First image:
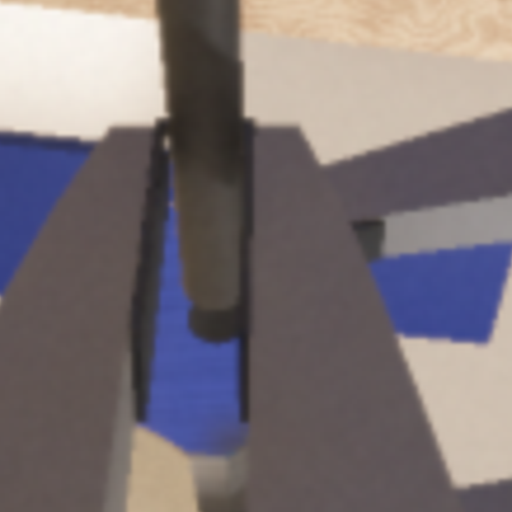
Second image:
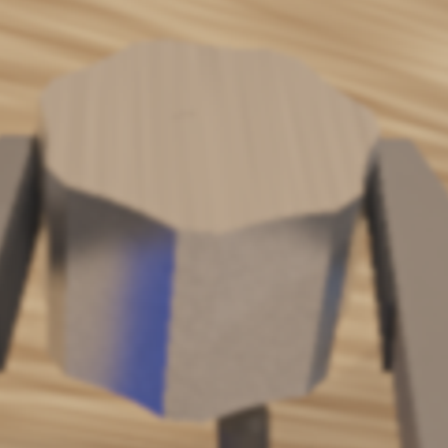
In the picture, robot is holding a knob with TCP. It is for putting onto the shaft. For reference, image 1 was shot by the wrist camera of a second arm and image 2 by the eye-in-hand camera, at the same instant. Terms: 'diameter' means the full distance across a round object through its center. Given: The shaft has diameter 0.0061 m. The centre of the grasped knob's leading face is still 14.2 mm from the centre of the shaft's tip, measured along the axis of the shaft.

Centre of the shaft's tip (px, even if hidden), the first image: [215, 287]
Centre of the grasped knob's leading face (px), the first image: [218, 317]
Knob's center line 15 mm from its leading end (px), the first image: [229, 397]
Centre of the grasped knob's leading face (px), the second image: [193, 308]
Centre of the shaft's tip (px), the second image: [243, 407]
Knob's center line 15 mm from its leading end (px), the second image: [204, 190]
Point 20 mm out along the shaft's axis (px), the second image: [242, 260]
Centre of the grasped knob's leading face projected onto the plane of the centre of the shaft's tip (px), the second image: [196, 411]
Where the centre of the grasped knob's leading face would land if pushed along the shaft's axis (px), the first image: [214, 241]
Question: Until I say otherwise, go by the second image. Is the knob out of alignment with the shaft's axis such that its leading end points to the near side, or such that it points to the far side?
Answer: Far side
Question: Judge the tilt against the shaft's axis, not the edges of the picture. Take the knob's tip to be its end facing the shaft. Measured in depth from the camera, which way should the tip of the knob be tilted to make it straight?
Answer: Toward the camera
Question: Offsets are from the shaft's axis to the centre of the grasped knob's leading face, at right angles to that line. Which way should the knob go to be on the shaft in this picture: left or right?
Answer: right
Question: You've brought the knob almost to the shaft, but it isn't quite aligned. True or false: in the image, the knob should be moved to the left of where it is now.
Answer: False
